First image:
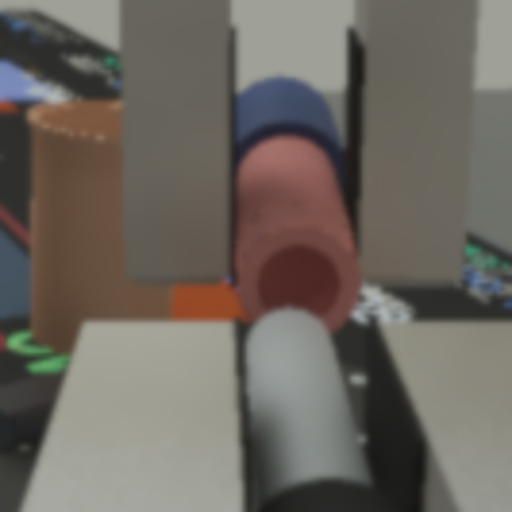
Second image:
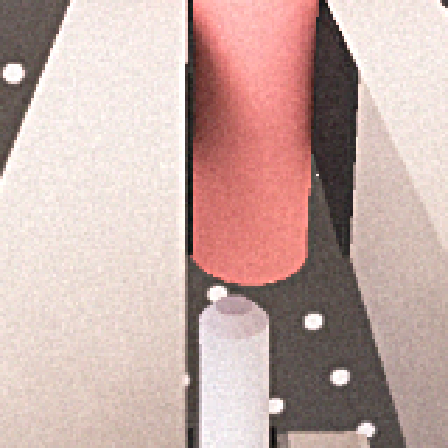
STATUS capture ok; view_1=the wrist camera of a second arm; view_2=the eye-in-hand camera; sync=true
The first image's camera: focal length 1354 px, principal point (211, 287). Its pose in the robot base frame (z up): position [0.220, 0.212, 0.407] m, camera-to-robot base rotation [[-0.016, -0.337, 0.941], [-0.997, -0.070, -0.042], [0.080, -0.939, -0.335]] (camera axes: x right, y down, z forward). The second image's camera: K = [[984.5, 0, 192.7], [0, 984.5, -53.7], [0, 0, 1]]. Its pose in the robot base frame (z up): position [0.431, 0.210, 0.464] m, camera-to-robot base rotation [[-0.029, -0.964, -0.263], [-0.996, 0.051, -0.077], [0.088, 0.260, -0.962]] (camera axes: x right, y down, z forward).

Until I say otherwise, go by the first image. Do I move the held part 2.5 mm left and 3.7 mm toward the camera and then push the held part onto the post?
No. That move goes the wrong way. Tilt the held part's rear end 2° left and 3° away from the camera, pivoting on its leading end. Shift the held part 2.5 mm left and 3.7 mm away from the camera. Then push it straight on.
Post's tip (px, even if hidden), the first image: (287, 344)
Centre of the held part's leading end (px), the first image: (298, 285)
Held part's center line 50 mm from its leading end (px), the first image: (285, 179)
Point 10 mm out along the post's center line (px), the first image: (283, 319)
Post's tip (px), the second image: (233, 305)
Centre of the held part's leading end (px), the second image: (248, 252)
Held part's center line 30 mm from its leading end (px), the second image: (254, 20)
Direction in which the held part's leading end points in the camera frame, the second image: [-0.01, 0.97, 0.24]
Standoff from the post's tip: 9.4 mm
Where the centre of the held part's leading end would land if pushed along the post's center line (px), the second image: (248, 322)
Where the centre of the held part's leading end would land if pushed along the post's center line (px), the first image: (304, 307)
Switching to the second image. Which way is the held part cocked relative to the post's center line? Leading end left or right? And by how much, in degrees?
Left, 1°
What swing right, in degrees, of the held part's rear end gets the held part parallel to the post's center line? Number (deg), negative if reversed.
-1
